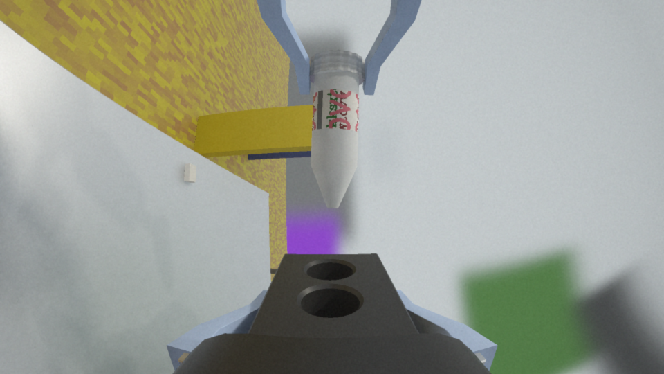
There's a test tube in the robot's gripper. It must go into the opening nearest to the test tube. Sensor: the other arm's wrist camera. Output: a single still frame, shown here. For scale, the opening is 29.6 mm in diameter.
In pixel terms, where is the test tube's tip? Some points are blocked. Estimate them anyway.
(332,207)

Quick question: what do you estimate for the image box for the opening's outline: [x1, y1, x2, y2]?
[306, 260, 352, 278]

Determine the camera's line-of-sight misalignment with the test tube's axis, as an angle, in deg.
81°

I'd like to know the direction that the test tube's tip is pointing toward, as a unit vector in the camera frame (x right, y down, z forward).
[-0.03, 1.00, 0.07]

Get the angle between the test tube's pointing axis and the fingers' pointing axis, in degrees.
46°

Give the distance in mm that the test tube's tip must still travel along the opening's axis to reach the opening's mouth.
39.7 mm

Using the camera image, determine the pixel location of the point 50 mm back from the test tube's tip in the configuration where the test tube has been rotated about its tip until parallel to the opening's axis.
(332,124)

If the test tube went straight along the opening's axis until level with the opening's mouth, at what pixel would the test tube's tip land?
(332,267)

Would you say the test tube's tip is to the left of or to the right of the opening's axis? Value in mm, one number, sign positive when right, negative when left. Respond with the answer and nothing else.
1.7

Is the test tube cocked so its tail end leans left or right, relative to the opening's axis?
Right

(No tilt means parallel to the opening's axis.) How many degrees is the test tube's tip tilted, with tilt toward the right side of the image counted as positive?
-2°

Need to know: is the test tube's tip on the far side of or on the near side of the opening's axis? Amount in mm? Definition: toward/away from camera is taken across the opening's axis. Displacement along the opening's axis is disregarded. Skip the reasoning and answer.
Far side, 1.9 mm

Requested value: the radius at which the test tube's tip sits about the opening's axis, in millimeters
2.6 mm
